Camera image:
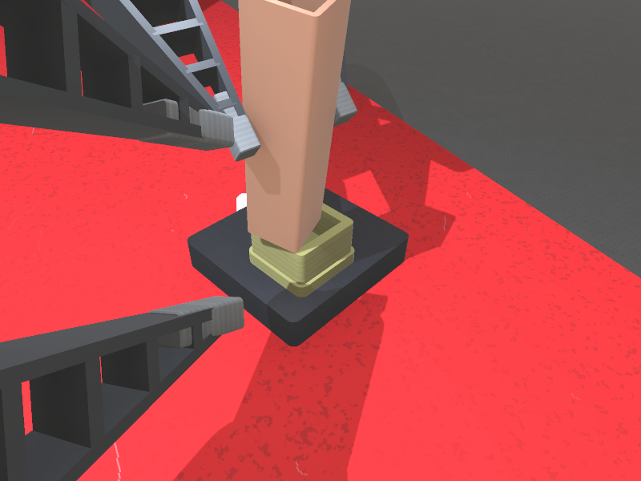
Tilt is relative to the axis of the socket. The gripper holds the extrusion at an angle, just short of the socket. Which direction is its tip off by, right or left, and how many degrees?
Left, 3 degrees
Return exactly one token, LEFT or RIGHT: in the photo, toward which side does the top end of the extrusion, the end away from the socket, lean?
RIGHT
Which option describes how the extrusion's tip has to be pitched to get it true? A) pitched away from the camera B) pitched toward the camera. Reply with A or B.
B
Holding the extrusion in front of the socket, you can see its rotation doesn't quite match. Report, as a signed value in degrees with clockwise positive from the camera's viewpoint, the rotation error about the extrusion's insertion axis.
-18 degrees
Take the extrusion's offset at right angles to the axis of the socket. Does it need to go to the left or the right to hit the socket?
right
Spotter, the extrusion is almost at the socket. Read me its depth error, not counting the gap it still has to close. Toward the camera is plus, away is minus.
+8.4 mm
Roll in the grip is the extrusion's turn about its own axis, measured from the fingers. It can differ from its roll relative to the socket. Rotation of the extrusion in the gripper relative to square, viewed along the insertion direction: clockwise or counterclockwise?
Counterclockwise
